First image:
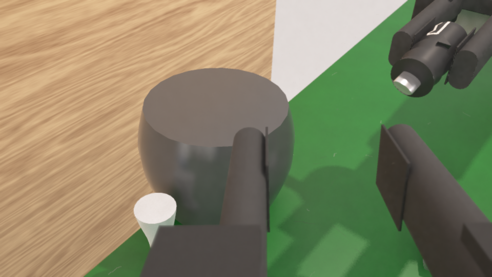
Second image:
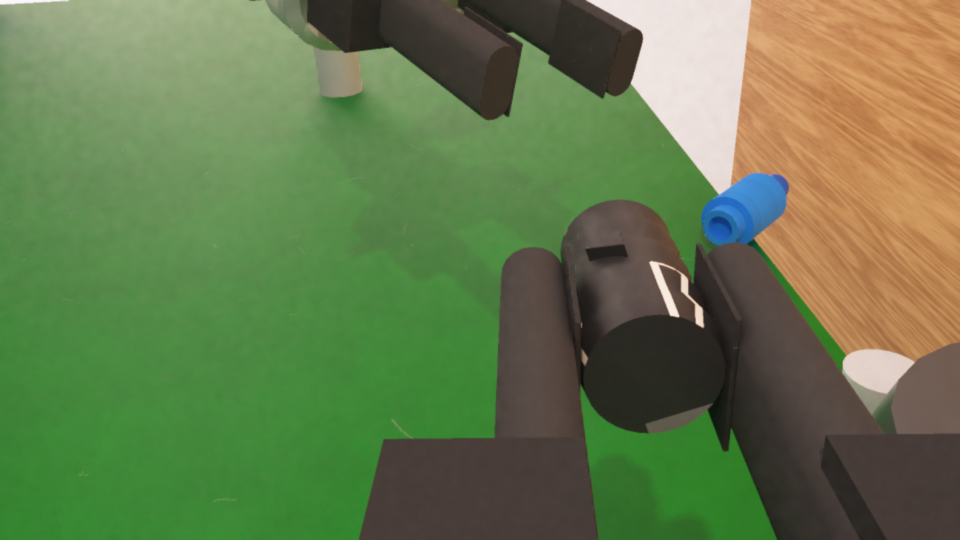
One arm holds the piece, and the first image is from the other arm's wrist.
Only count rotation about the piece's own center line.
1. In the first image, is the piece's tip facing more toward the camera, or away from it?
Toward
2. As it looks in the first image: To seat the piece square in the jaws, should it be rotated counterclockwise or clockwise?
Counterclockwise
